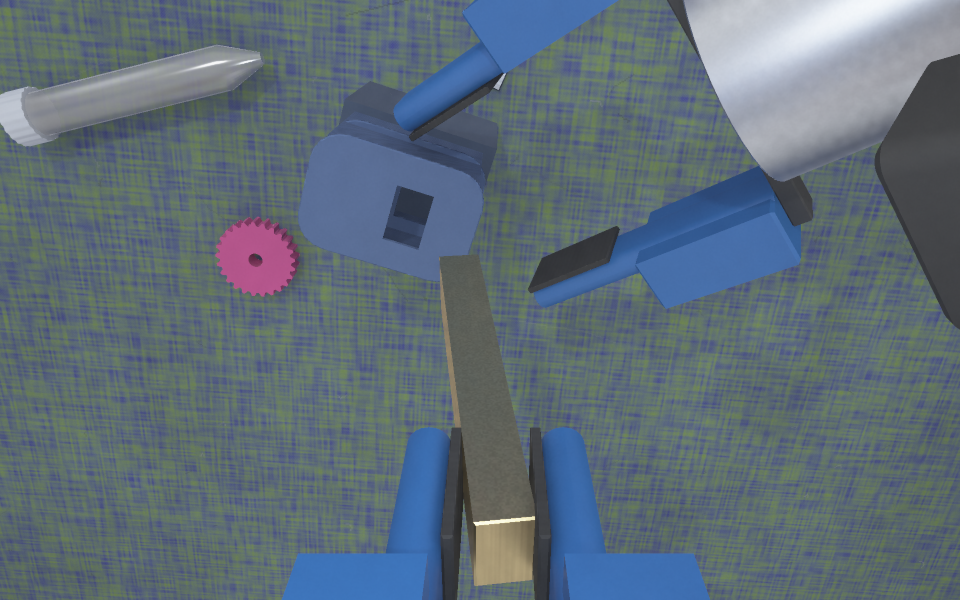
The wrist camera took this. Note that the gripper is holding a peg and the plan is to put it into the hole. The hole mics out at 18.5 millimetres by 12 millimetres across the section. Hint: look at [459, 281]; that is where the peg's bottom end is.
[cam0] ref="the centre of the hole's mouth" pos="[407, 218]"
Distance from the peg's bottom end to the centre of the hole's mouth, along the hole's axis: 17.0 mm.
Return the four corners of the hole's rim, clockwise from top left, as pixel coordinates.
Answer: [397, 185], [434, 196], [418, 249], [382, 238]

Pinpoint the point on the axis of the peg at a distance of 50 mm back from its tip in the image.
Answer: [476, 384]

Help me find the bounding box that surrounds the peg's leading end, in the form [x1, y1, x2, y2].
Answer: [440, 255, 477, 306]

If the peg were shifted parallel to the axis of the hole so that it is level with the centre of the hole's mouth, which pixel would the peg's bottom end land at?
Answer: [461, 261]

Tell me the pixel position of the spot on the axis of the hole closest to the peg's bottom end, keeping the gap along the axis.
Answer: [401, 234]

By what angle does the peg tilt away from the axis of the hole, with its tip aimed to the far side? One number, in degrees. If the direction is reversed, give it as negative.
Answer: -7

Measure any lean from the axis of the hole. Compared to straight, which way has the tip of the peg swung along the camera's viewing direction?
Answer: Toward the camera

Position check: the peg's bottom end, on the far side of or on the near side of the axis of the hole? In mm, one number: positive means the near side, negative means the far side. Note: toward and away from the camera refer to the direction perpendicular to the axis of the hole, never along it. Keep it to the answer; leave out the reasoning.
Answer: -10

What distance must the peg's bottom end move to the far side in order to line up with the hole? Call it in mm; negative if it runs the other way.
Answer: -10

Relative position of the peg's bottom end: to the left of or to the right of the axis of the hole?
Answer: Right

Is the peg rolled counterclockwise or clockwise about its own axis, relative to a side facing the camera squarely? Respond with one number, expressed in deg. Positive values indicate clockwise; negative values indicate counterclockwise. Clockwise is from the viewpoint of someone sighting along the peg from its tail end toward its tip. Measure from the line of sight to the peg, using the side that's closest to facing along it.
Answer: 7

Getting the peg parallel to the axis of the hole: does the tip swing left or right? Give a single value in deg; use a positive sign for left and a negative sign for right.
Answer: -10

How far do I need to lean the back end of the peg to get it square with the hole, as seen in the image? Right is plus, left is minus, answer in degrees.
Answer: -10°

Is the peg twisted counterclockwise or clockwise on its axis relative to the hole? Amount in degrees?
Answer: Counterclockwise, 18 degrees

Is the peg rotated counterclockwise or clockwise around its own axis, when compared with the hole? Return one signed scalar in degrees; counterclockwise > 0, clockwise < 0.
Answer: 18
